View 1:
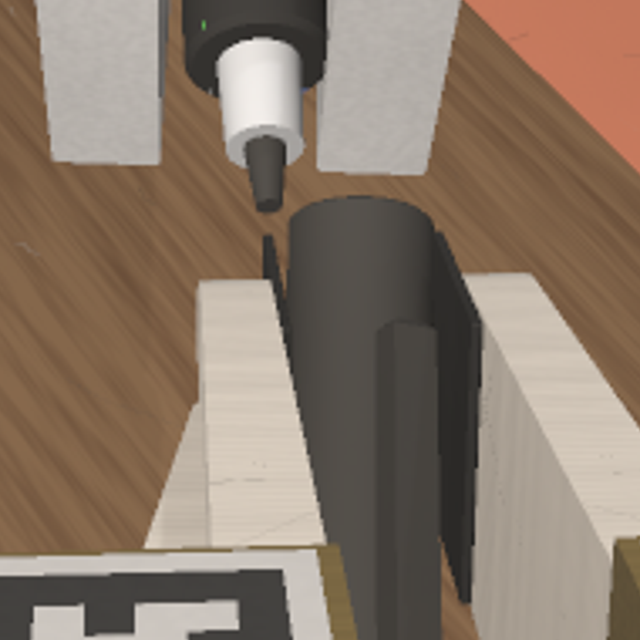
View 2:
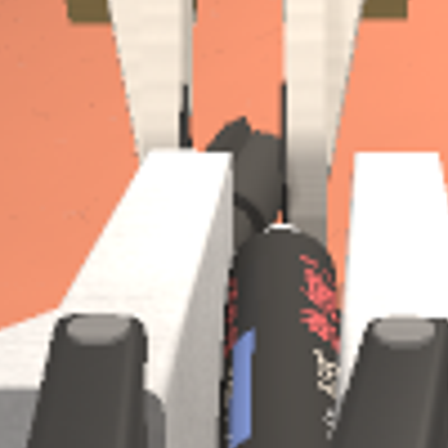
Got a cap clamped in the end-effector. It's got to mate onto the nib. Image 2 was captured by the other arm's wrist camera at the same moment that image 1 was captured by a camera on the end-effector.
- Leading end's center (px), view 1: [360, 222]
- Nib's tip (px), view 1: [269, 206]
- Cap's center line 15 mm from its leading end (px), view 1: [360, 434]
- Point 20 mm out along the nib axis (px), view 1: [288, 473]
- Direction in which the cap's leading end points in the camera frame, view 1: [0.05, -0.90, 0.44]
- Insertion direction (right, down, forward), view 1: [-0.02, -0.80, 0.60]
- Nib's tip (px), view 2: [280, 231]
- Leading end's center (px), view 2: [222, 233]
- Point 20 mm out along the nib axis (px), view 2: [279, 168]
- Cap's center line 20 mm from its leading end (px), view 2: [239, 201]
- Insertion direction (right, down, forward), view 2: [0.05, 0.32, -0.94]
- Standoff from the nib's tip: 1 mm
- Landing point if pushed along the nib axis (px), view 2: [222, 237]
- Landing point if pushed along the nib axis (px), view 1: [359, 209]
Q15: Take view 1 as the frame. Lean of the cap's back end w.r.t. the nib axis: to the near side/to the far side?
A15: Far side
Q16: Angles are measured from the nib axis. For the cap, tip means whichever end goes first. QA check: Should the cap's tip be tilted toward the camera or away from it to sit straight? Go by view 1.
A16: The tip should be tilted 10° away from the camera.
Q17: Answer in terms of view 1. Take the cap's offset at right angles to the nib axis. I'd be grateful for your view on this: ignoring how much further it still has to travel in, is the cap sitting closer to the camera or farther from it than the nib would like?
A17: farther
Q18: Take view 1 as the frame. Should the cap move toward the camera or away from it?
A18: toward
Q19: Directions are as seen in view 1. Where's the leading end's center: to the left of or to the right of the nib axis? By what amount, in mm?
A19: Right, 6 mm
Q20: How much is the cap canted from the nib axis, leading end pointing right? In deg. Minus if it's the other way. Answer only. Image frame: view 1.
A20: 5
